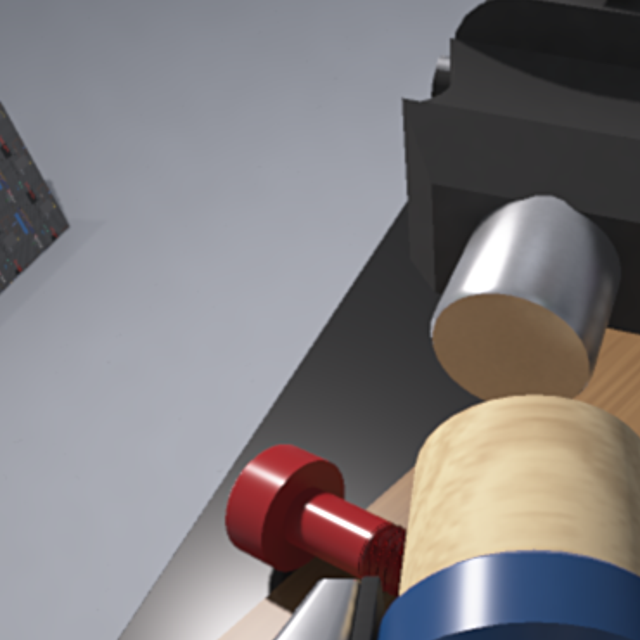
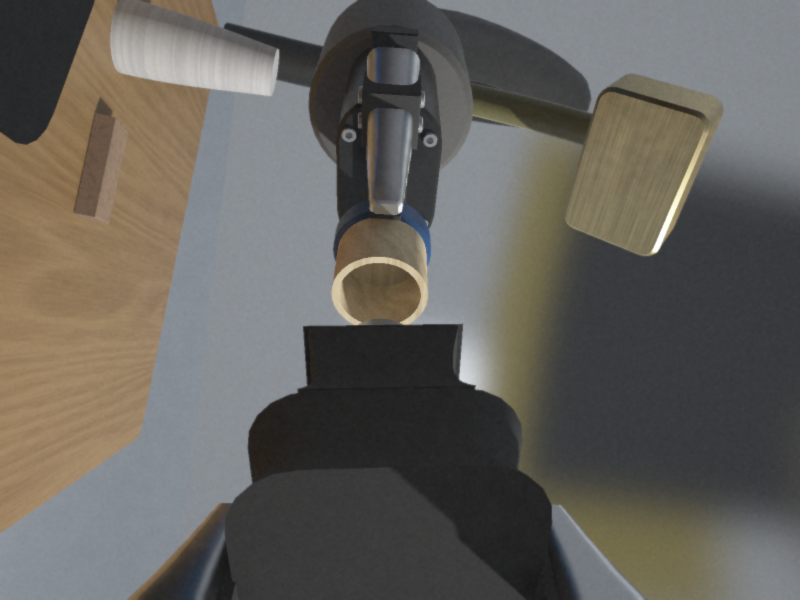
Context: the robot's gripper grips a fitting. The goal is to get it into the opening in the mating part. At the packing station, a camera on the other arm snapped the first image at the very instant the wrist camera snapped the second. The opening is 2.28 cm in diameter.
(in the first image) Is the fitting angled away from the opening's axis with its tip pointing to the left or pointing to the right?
Left

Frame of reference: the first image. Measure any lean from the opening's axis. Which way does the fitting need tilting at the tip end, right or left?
Right

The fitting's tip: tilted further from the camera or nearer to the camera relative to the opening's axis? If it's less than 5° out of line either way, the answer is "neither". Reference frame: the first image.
neither

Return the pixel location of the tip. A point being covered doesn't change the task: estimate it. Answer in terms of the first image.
[509, 354]

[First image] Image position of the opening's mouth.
[534, 480]

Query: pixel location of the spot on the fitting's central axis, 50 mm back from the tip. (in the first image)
[592, 139]

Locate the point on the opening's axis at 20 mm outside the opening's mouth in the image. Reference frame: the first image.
[535, 356]

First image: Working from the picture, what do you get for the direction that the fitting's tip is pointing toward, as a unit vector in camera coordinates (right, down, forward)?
[-0.24, 0.60, -0.76]

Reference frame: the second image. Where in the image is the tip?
[380, 354]

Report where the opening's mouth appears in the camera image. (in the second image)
[379, 295]

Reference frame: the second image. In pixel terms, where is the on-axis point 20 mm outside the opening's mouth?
[376, 346]

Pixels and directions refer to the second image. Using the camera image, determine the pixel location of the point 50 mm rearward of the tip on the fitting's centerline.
[386, 498]

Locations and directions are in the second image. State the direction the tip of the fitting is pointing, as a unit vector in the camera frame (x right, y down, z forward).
[-0.06, -0.45, 0.89]

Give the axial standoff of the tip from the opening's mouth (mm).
19 mm

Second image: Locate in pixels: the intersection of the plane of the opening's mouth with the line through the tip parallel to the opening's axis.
[382, 304]

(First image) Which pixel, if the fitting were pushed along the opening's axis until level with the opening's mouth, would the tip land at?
[505, 474]
